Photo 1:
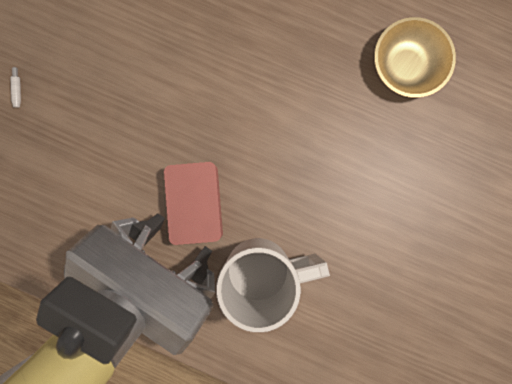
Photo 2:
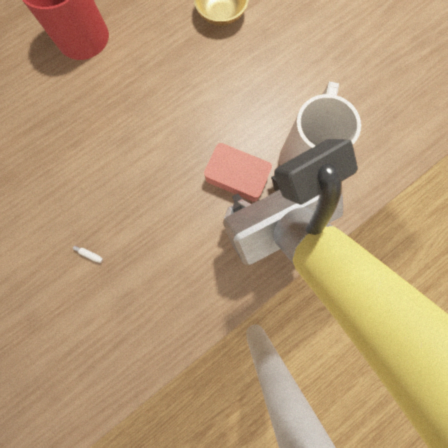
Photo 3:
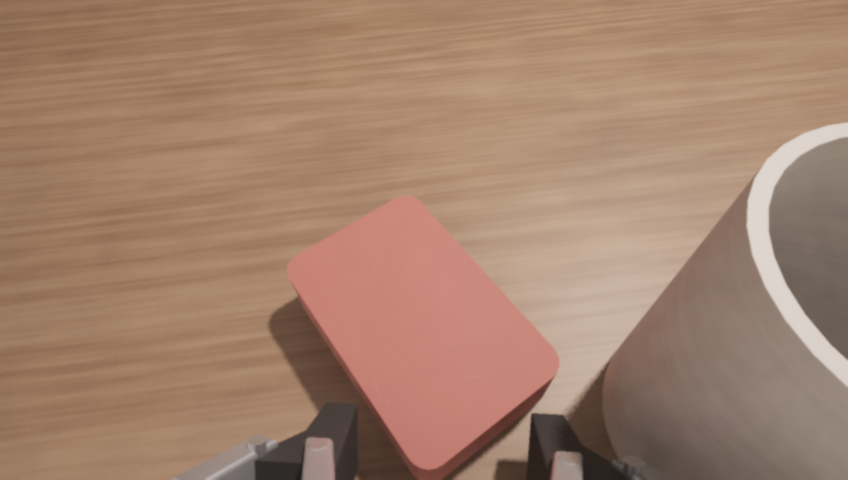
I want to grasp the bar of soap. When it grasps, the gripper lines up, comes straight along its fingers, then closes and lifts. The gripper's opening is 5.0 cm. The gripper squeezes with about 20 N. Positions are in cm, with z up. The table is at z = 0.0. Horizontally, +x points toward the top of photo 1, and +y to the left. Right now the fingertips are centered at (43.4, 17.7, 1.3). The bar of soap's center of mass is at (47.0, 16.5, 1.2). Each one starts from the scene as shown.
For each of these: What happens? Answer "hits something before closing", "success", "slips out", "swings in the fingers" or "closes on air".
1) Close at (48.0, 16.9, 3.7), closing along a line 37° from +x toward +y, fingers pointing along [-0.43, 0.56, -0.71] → closes on air
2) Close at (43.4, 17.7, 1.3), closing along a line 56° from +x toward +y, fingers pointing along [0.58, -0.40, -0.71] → slips out
